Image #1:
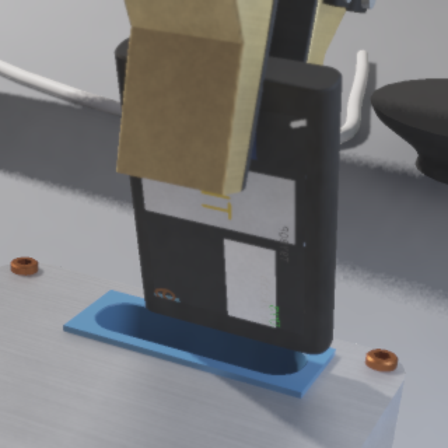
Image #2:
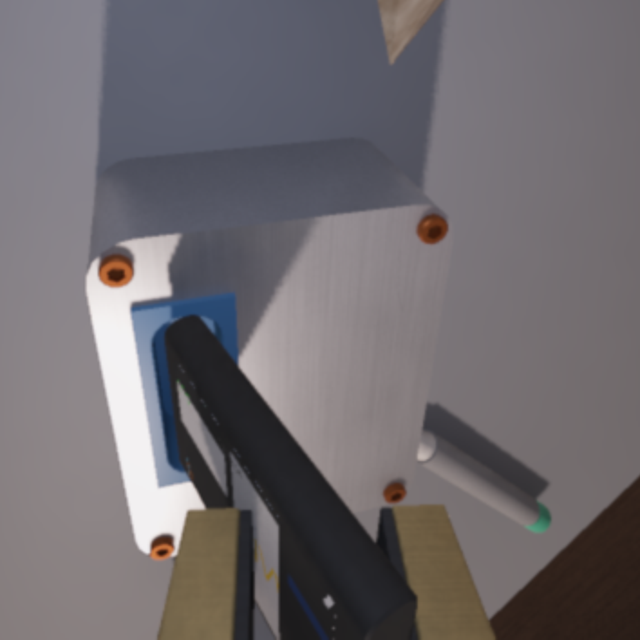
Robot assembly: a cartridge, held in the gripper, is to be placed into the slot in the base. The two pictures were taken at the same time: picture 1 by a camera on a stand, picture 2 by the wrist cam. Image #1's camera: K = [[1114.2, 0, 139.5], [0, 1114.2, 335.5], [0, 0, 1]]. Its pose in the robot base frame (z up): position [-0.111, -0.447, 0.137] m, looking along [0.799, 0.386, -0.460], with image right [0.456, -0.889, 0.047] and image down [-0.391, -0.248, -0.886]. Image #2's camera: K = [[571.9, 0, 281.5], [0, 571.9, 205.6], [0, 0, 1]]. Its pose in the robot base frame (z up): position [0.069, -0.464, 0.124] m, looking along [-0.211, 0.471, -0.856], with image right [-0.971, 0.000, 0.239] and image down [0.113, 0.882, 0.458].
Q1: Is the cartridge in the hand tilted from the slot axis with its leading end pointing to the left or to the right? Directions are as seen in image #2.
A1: Left

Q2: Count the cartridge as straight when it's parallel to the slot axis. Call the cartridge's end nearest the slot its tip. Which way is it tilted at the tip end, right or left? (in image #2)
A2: left

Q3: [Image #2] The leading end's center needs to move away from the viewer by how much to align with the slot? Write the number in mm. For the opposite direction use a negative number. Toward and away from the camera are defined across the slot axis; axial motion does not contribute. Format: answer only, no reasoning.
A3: 7
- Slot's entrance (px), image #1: (198, 336)
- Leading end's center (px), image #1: (236, 321)
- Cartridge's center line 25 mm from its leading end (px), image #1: (231, 216)
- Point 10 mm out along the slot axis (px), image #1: (202, 290)
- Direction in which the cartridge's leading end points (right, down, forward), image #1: [0.09, 0.72, 0.69]
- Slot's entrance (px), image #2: (193, 400)
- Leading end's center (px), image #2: (190, 394)
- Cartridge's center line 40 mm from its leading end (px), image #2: (307, 580)
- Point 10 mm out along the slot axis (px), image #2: (199, 440)
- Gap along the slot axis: 5 mm
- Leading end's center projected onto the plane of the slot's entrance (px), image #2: (187, 375)
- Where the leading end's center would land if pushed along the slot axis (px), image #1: (234, 345)

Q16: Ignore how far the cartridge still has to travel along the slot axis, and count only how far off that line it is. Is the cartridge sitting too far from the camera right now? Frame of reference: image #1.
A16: No

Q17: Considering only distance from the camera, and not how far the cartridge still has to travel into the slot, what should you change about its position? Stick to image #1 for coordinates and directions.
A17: Move it farther from the camera
